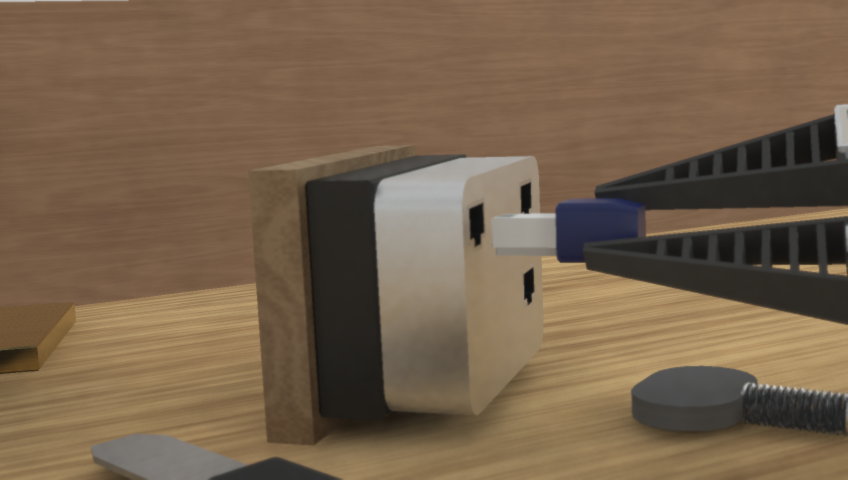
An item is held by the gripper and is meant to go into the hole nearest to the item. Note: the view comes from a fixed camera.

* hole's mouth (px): [476, 220]
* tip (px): [498, 230]
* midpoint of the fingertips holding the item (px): [591, 226]
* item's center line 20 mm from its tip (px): [584, 230]
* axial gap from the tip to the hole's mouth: 5 mm
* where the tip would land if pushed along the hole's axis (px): [476, 230]
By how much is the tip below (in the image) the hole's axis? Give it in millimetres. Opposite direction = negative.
2
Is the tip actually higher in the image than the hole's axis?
no
